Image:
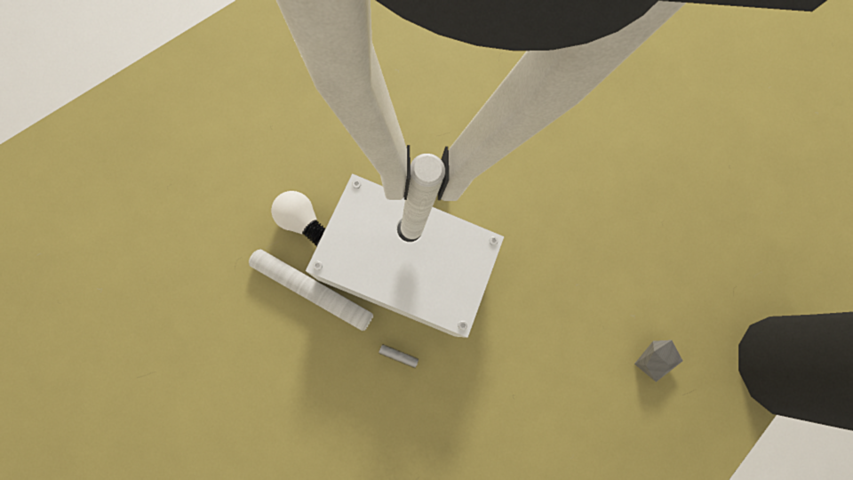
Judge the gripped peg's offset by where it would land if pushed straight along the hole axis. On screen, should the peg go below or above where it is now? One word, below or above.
above

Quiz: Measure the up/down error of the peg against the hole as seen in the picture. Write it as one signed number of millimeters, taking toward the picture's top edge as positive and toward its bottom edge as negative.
-3 mm

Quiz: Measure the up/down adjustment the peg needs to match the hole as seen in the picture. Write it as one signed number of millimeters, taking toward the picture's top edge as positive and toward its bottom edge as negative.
+3 mm
